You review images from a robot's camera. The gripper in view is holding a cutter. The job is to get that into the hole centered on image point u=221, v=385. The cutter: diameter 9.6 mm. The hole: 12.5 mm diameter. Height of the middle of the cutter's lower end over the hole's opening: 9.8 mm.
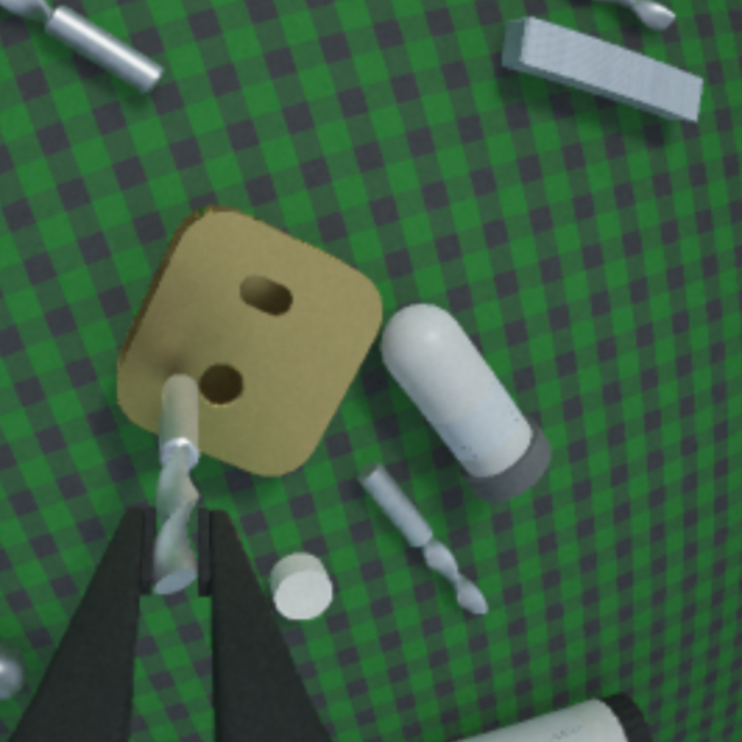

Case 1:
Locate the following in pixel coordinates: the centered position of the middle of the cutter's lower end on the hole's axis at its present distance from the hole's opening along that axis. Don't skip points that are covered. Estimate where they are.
[225, 396]

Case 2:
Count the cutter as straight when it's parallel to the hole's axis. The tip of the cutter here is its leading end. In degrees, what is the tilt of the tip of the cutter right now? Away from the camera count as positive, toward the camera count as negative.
-7°

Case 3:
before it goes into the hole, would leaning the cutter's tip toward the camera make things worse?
yes

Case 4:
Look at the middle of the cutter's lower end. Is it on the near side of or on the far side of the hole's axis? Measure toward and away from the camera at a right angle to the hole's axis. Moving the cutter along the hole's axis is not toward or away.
Near side

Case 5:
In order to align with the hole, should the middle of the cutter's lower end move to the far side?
Yes

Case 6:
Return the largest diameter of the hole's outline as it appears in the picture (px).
43 px

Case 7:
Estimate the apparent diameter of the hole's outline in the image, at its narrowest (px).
40 px

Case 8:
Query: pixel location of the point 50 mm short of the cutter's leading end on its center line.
[177, 492]

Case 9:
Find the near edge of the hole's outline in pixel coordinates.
[215, 366]

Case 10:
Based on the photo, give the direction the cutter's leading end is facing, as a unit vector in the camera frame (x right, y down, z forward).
[0.00, -0.53, 0.85]

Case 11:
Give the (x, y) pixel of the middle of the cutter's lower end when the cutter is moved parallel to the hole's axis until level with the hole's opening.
[178, 378]

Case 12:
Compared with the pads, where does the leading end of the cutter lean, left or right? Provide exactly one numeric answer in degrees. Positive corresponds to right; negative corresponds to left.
0

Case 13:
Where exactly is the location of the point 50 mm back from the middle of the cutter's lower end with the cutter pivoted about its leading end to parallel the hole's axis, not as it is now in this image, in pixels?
[195, 460]
